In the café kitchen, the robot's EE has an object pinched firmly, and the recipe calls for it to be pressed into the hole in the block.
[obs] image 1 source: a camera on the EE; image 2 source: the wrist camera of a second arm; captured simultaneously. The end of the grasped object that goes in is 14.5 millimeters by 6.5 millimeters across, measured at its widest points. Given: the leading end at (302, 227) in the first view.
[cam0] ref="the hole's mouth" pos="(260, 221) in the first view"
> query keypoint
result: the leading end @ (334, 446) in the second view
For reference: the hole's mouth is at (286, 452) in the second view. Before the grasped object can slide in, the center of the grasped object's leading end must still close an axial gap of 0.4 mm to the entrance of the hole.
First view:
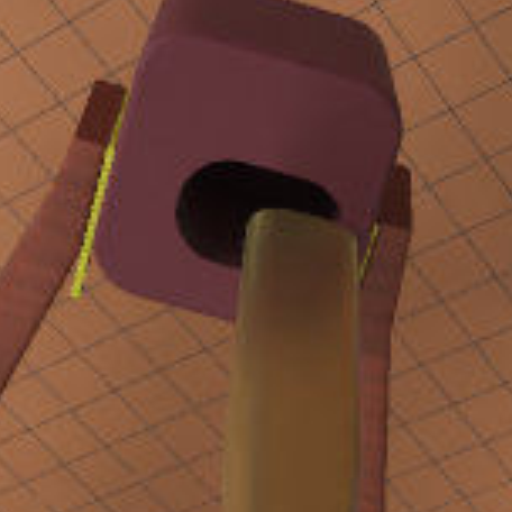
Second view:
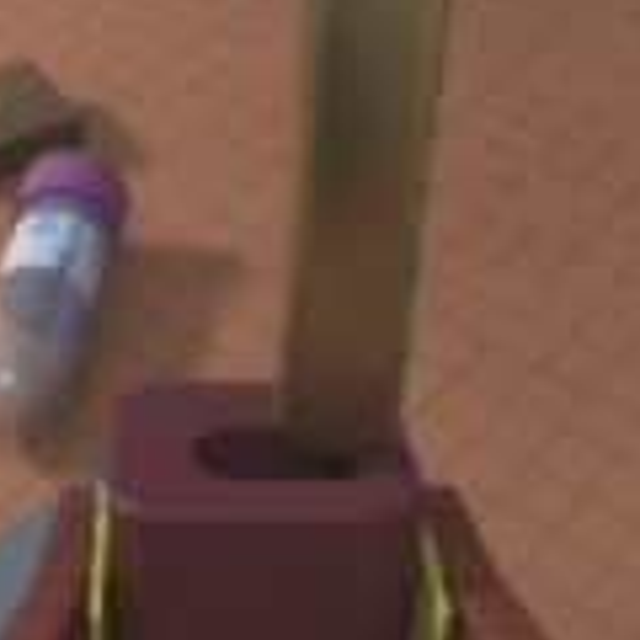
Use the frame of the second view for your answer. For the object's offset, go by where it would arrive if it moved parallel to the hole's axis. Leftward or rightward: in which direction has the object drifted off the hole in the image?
Rightward
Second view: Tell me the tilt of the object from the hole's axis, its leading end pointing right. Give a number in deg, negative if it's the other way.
-1.4
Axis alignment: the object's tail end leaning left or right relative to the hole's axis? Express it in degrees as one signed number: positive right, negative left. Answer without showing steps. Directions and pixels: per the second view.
1.4
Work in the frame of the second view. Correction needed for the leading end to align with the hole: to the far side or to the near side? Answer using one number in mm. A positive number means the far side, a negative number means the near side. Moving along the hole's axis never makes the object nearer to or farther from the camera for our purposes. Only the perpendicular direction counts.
-1
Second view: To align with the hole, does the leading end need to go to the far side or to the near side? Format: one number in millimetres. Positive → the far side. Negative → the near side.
-1
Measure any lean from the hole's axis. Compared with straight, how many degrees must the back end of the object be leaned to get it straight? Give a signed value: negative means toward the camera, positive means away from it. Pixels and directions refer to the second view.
+6.9°
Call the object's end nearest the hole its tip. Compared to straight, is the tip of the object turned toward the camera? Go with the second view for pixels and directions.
No
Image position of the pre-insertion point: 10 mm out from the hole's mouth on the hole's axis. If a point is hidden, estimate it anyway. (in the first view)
(258, 245)
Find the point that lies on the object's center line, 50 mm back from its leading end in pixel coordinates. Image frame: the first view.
(293, 422)
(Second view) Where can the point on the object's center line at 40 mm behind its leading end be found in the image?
(365, 100)
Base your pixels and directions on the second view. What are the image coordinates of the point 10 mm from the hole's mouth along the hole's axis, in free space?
(290, 371)
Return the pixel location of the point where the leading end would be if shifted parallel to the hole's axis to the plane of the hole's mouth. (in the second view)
(333, 449)
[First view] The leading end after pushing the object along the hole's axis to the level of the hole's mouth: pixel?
(302, 226)
